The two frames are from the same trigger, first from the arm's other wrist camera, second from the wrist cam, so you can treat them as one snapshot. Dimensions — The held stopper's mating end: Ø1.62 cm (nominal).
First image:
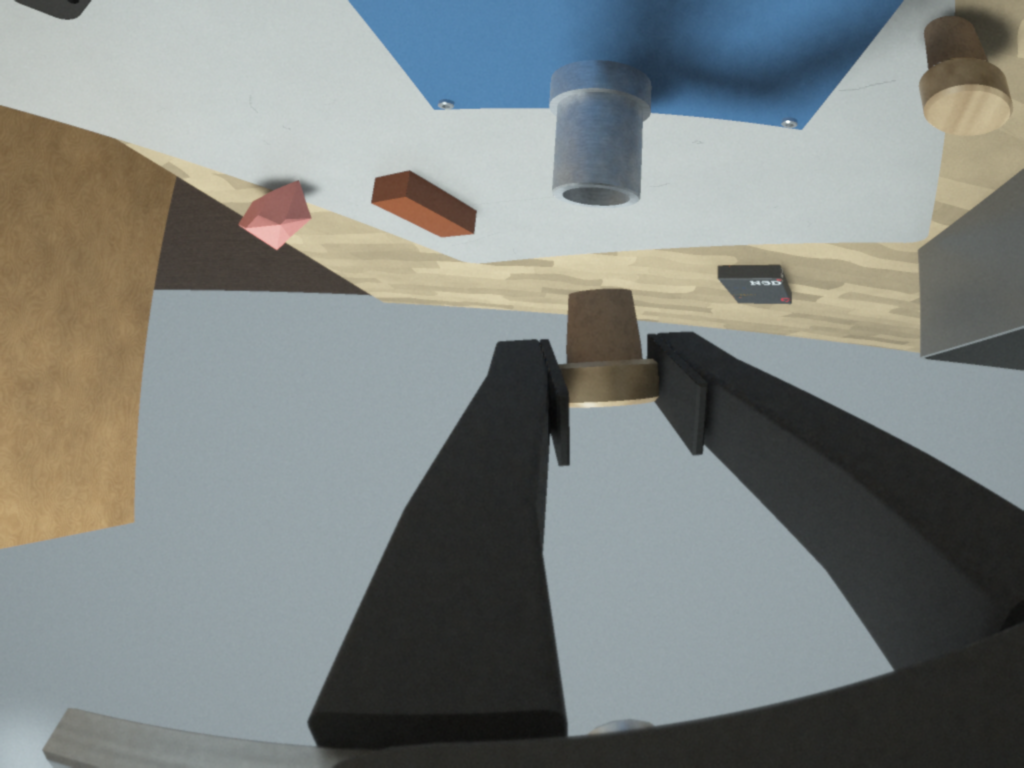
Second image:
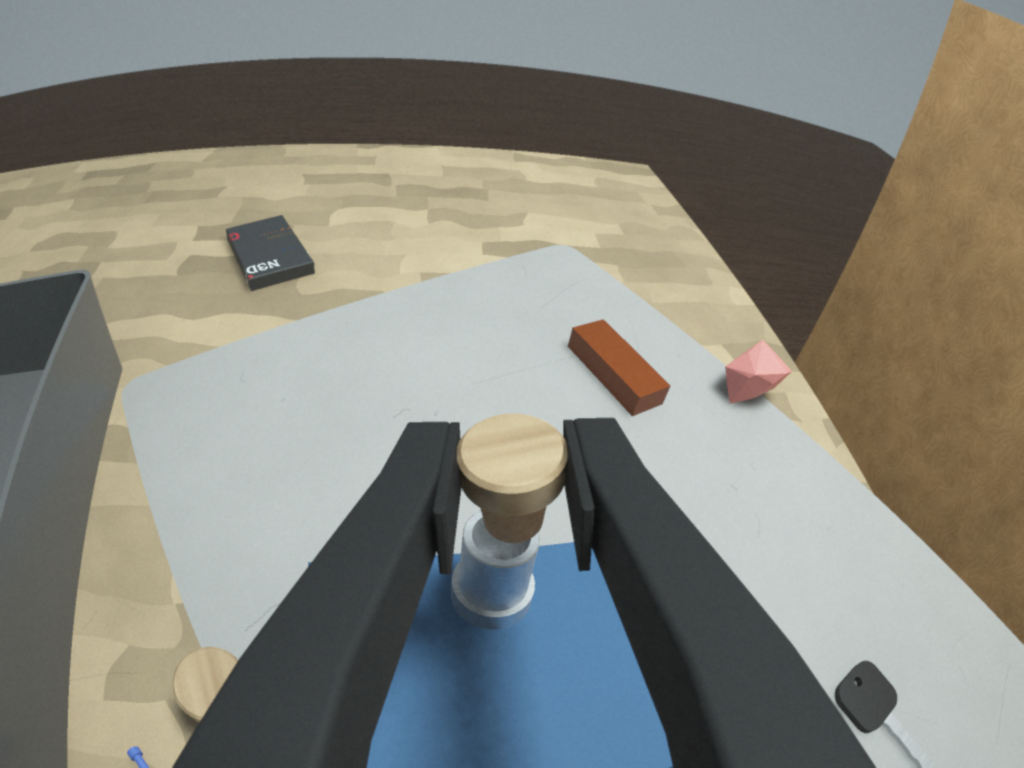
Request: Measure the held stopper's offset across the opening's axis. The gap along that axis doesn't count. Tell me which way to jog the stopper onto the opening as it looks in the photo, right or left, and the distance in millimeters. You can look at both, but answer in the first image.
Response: Left, 2.2 millimeters
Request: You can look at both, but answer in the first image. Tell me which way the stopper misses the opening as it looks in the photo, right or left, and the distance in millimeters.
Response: Right, 2.2 millimeters
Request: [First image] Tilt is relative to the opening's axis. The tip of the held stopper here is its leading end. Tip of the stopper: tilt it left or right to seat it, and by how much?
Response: Right by 8°
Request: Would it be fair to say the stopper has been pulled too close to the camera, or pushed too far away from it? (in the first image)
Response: pulled
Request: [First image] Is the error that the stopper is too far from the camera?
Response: No
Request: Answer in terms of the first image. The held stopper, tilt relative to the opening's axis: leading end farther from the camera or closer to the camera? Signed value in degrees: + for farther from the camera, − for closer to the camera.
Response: +1
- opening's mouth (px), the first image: (596, 197)
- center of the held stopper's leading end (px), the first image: (600, 293)
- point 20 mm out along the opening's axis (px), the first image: (591, 276)
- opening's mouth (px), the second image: (501, 535)
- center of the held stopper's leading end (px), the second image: (513, 519)
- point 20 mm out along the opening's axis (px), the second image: (509, 487)
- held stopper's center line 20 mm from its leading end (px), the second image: (512, 460)
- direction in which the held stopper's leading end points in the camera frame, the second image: [0.02, 0.77, 0.64]
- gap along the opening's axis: 25.5 mm
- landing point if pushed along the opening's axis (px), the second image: (502, 579)
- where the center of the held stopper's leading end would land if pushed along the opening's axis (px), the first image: (606, 179)
